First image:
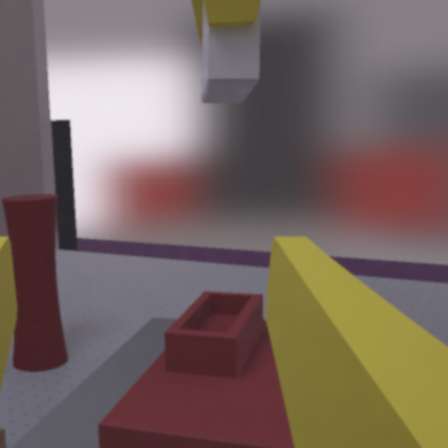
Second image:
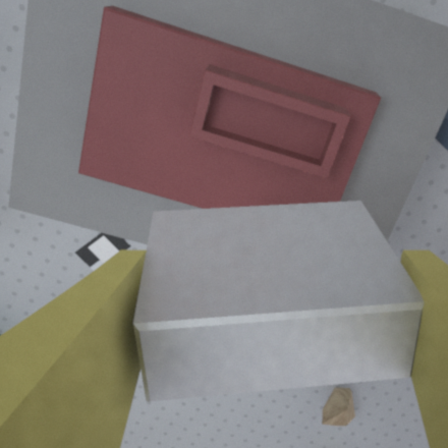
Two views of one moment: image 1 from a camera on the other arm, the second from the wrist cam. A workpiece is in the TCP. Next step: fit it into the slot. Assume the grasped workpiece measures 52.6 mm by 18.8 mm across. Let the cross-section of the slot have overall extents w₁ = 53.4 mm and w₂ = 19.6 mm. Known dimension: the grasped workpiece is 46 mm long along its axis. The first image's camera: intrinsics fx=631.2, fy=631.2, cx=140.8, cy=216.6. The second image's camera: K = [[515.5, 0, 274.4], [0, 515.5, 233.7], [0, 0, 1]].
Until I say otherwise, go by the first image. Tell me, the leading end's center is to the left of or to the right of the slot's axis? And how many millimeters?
right, 6 mm
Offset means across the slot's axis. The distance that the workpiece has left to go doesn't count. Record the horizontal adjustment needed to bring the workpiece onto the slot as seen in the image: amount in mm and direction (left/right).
6 mm left
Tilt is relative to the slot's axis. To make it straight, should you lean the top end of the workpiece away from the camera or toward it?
toward
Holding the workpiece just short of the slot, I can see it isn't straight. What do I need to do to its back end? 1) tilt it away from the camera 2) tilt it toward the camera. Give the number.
2
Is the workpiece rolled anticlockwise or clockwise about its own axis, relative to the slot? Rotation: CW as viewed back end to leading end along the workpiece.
anticlockwise
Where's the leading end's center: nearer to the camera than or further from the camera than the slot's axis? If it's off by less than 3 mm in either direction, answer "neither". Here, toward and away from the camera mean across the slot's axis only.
neither
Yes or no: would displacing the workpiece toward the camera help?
No
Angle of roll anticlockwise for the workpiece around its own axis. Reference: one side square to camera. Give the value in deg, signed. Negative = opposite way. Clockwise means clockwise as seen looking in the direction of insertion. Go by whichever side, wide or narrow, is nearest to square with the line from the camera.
5
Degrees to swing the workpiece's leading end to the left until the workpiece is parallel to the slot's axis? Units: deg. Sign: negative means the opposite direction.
-2
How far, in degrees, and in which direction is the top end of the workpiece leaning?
2° to the right
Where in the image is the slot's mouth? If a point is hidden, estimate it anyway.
[218, 311]
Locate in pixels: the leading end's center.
[227, 93]
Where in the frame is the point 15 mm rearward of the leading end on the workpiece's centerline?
[227, 56]
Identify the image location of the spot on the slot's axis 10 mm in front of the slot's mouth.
[217, 288]
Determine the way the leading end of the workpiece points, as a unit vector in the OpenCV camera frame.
[-0.02, 1.00, 0.02]
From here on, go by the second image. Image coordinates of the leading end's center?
[259, 236]
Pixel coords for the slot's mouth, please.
[269, 126]
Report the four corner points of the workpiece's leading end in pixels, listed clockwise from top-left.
[158, 213], [355, 202], [351, 257], [164, 269]
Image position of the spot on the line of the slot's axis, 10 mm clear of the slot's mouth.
[268, 133]
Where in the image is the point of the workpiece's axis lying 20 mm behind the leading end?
[268, 278]
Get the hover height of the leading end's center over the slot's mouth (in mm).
93 mm
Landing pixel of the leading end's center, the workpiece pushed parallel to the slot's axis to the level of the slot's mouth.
[265, 140]
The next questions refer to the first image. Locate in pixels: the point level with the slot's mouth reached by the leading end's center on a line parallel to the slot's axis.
[231, 311]
